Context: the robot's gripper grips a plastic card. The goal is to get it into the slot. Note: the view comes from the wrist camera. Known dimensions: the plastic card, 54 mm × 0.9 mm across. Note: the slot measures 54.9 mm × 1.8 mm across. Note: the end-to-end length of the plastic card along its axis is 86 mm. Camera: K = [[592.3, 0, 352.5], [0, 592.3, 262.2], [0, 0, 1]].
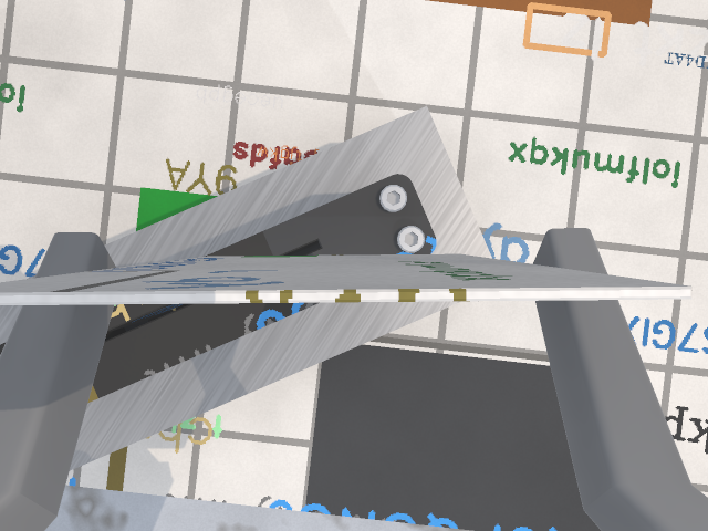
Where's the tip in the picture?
(334, 257)

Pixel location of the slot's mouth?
(208, 291)

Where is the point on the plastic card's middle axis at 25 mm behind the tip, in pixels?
(331, 261)

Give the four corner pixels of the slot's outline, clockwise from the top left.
(98, 335), (315, 241), (318, 248), (101, 342)

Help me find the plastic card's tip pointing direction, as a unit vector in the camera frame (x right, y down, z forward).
[-0.01, -0.04, 1.00]

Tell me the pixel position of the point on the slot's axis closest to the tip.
(199, 294)

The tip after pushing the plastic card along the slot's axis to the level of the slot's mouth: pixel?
(335, 257)

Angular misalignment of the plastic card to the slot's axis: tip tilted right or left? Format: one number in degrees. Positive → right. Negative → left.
0

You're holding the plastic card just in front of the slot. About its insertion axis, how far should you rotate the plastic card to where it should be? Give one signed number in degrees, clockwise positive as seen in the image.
-23°

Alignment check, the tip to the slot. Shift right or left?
Left

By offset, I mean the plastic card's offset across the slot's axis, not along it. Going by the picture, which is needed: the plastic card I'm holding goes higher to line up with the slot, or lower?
lower

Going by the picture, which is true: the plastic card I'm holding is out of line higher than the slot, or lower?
higher
